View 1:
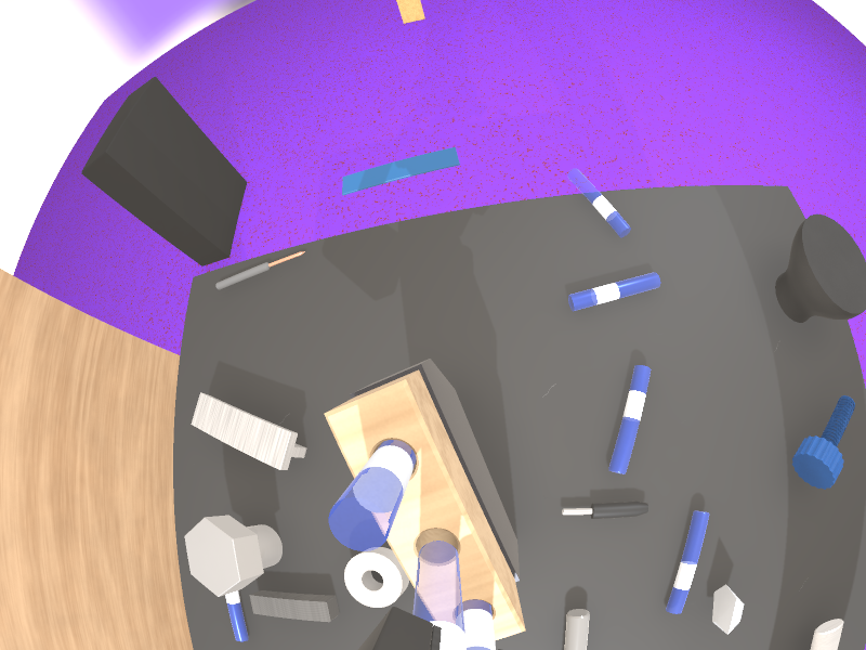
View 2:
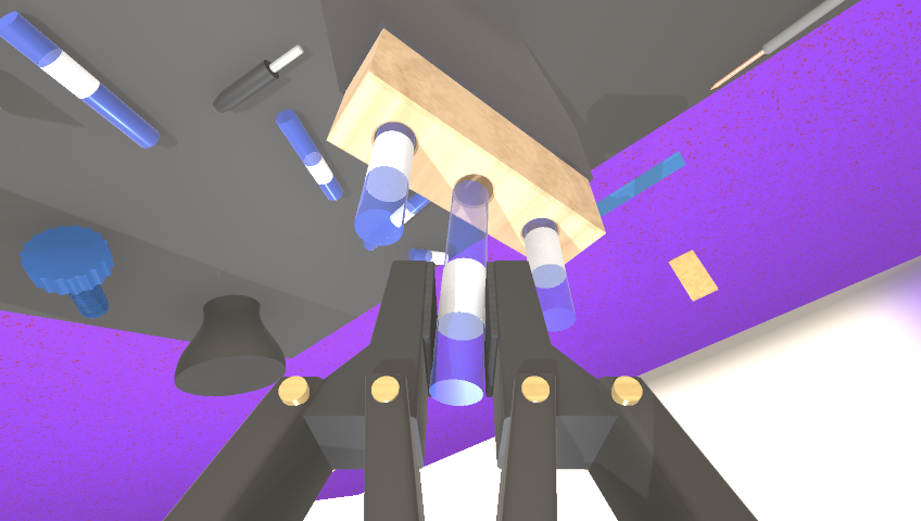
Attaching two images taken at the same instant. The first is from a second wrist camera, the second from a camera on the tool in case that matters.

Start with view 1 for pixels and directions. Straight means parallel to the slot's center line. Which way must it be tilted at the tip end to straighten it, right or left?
right

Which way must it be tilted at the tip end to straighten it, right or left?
right

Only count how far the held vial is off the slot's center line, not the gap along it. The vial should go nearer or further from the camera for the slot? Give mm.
Nearer, 1.2 mm.

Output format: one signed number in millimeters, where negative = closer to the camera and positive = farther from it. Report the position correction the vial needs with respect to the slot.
-1.2

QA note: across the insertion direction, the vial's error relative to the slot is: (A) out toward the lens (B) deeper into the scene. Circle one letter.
B

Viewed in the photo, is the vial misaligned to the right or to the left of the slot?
Right
